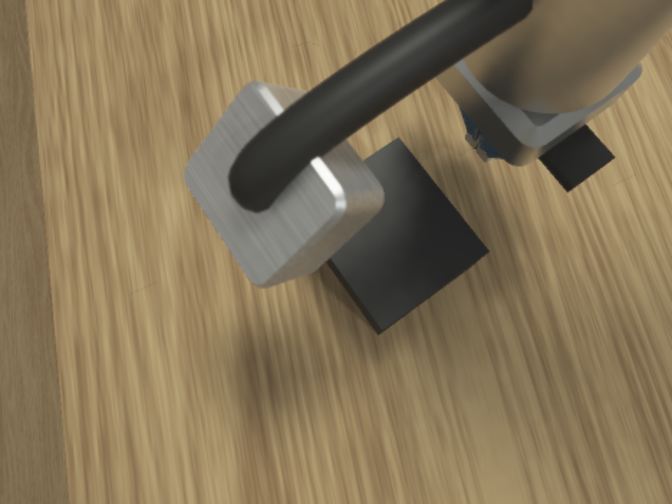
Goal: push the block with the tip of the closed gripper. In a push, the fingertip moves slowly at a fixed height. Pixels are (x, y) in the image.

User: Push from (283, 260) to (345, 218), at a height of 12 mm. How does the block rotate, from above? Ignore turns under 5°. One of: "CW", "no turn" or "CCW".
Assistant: CW
